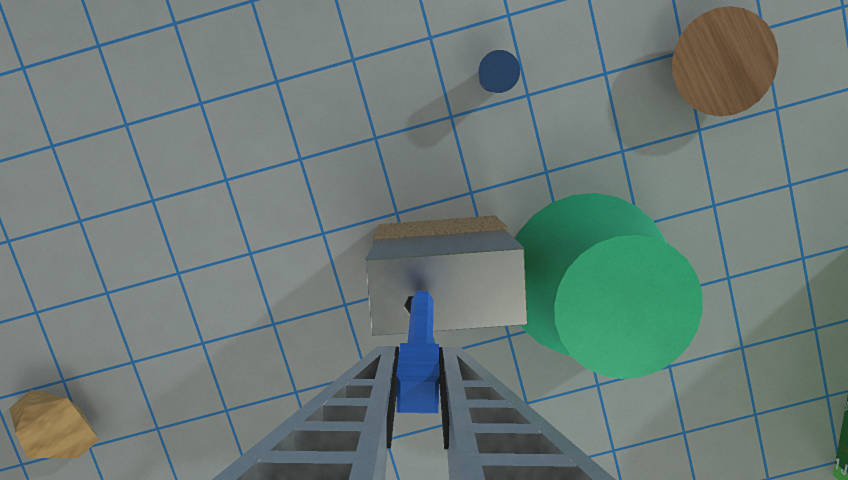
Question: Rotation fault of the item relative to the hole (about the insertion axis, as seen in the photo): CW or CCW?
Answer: CW

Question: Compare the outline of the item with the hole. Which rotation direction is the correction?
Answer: Counterclockwise

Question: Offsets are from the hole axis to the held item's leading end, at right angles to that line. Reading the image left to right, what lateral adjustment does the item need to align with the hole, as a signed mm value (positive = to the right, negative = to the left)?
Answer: -2.6 mm

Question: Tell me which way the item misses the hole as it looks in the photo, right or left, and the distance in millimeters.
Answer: Right, 2.6 millimeters

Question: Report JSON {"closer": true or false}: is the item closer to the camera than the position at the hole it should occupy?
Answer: {"closer": true}

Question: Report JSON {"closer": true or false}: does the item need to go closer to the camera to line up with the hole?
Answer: {"closer": false}

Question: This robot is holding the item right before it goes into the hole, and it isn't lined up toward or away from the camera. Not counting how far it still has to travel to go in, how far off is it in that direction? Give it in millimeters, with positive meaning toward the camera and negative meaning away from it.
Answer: +4.4 mm

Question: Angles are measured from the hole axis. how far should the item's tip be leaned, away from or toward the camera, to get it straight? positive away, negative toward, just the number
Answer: +8°

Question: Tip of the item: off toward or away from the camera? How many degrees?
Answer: Toward, 8°
